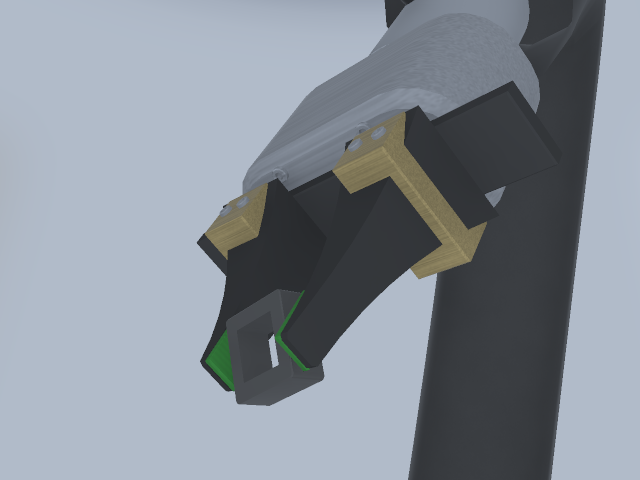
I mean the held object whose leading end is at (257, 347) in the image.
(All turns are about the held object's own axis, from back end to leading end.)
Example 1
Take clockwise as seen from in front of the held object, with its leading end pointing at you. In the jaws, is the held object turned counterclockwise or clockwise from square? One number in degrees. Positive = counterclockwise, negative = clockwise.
+7.3
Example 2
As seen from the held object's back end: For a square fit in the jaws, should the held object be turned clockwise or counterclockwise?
Counterclockwise
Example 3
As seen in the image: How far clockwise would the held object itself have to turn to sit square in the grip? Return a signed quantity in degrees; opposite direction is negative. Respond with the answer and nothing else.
+7.3
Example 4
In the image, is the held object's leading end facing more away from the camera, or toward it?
Toward
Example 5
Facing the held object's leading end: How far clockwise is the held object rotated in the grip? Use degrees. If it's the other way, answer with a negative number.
-7.3
